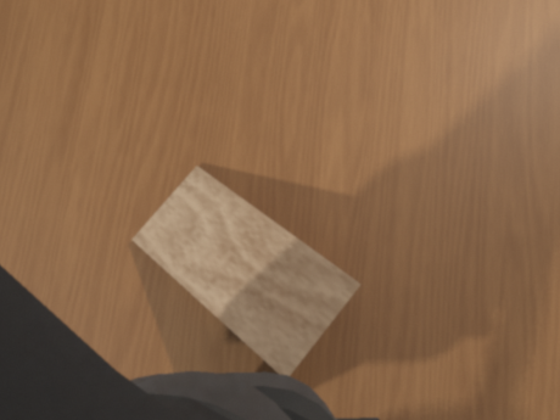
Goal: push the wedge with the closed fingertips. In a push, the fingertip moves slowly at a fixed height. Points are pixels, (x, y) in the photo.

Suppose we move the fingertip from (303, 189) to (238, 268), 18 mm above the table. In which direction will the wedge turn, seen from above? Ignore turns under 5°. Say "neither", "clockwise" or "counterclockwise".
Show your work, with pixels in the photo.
In the photo, it goes mostly down.
The center of mass is at (261, 282).
The push's line passes left of the center of mass.
Pushing down, left of the center of mass, turns it counterclockwise.
Answer: counterclockwise
